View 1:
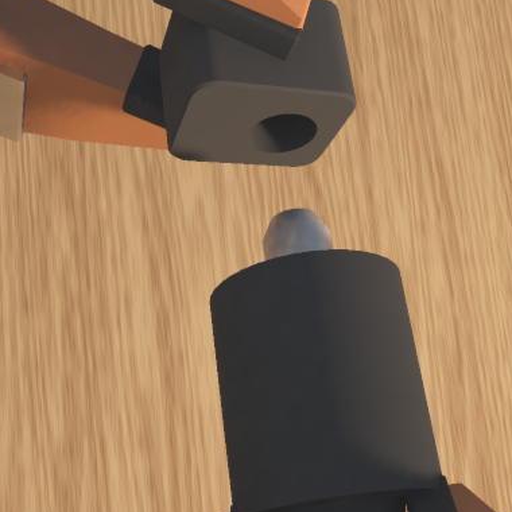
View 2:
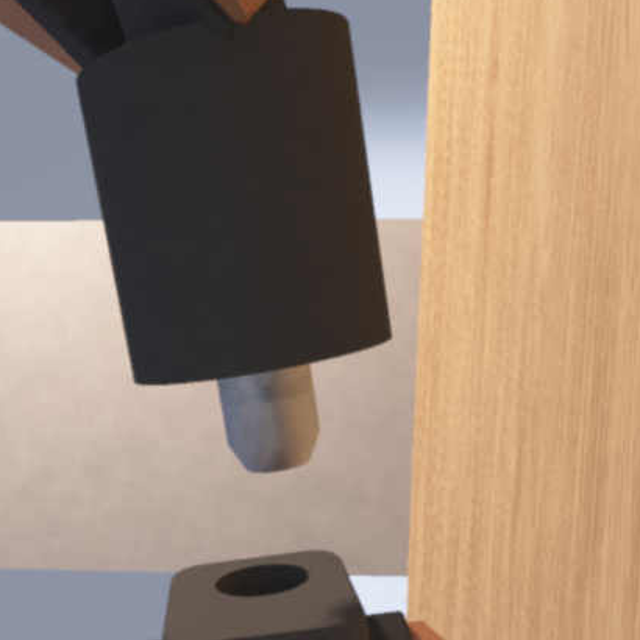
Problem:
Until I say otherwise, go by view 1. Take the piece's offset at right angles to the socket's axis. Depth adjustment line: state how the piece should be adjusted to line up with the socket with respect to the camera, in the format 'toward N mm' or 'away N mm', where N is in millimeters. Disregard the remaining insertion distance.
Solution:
toward 3.6 mm
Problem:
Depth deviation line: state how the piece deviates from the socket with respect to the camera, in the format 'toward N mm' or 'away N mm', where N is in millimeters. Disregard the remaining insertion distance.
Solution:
away 3.6 mm
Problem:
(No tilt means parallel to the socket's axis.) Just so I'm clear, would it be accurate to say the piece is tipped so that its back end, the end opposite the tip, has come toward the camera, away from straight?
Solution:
Yes
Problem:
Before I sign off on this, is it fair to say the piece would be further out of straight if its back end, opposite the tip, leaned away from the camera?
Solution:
No
